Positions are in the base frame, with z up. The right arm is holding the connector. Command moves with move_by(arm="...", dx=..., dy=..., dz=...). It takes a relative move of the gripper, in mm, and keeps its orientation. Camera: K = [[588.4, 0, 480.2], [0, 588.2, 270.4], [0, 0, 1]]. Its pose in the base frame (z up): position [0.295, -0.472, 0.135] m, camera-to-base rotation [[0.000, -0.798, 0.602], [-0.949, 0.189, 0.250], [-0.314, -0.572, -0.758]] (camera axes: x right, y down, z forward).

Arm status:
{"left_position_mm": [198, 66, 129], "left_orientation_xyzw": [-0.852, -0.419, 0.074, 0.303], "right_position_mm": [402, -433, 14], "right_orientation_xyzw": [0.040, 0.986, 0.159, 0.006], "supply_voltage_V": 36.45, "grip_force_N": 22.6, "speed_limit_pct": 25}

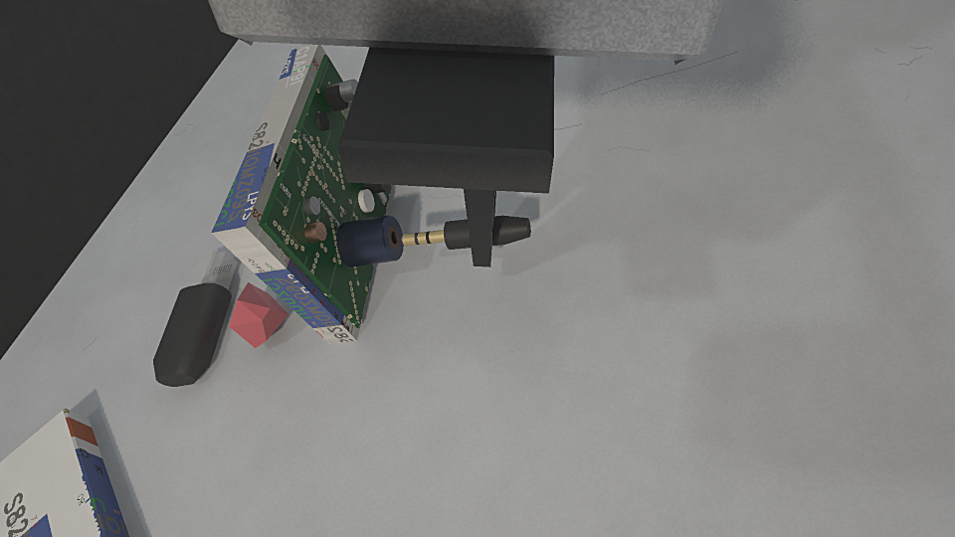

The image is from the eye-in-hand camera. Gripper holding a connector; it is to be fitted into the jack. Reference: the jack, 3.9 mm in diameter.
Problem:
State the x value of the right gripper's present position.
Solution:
402
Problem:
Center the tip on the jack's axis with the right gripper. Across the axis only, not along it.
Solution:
move_by(arm="right", dx=1, dy=0, dz=0)
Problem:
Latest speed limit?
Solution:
25%
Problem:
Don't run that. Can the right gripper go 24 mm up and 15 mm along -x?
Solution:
move_by(arm="right", dx=-15, dy=0, dz=24)
